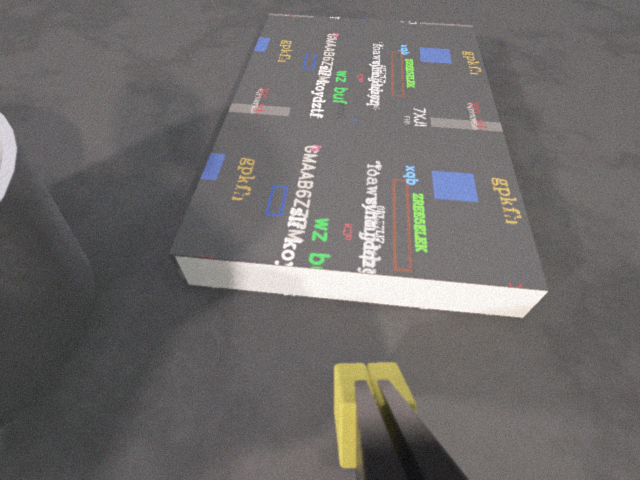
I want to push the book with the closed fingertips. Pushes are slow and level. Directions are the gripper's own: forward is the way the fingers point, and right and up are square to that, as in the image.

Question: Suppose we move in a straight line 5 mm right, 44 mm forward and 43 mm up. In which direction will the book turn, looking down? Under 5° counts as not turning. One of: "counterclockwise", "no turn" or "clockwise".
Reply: no turn

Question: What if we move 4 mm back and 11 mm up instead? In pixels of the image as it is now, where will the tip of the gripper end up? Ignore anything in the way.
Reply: (367, 361)
